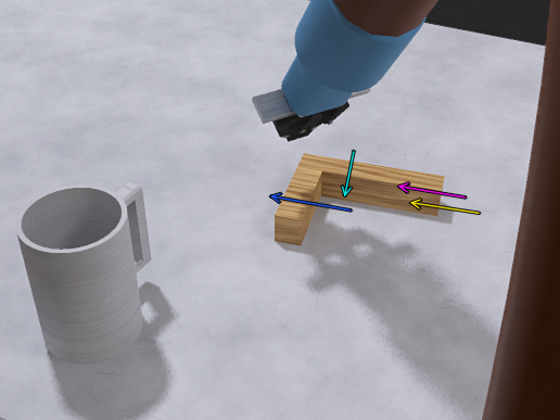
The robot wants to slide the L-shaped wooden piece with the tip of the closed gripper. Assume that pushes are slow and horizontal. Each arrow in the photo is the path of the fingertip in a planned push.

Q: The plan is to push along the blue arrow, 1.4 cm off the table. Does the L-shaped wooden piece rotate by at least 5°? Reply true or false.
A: true
